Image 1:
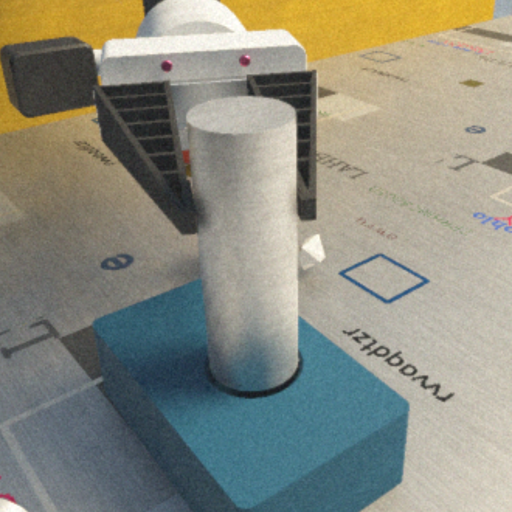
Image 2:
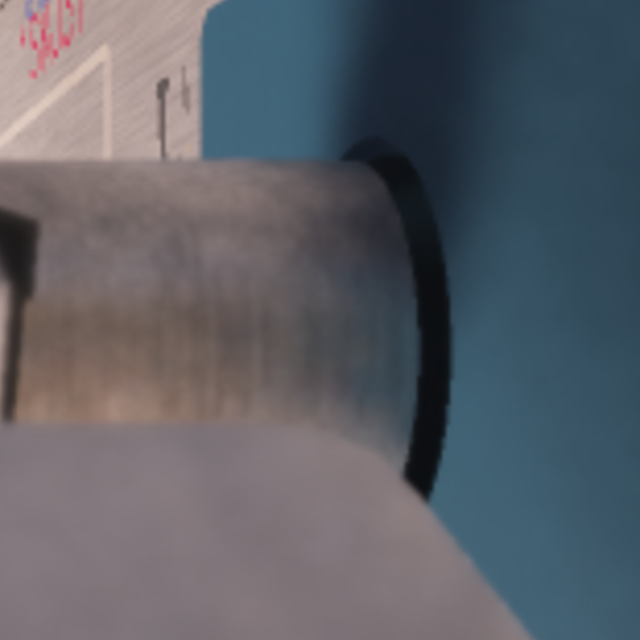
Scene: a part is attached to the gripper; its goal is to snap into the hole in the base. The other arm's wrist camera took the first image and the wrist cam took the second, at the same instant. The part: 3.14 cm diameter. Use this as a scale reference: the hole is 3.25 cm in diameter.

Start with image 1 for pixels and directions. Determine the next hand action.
It's lined up and straight, so slide it straight in.
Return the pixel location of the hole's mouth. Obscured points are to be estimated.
(254, 363)
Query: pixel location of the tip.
(254, 360)
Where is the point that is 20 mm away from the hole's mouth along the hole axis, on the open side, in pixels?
(251, 318)
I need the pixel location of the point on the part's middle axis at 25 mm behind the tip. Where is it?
(251, 302)
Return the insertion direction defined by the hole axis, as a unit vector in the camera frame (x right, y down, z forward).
[0.01, 0.87, 0.49]
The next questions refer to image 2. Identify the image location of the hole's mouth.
(367, 348)
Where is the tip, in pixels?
(347, 347)
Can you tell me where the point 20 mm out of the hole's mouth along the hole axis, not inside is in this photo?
(127, 346)
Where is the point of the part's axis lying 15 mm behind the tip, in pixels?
(167, 346)
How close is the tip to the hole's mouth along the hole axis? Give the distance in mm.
2 mm
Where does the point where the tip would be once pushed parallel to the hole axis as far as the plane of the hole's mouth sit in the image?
(366, 347)
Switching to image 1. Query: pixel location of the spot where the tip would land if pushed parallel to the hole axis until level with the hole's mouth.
(254, 363)
